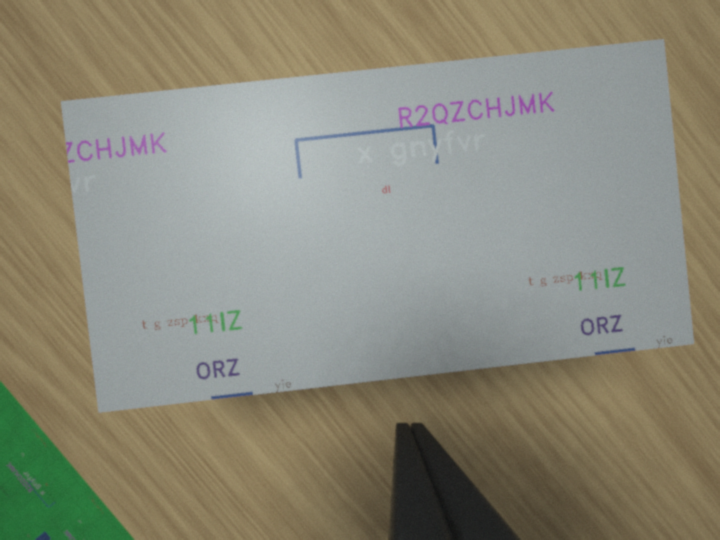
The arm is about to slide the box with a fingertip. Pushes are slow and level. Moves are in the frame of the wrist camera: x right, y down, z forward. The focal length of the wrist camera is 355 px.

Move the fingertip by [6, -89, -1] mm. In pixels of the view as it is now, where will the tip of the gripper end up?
[425, 196]

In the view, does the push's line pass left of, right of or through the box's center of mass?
Right of it

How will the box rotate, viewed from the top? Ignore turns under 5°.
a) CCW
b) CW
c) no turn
a
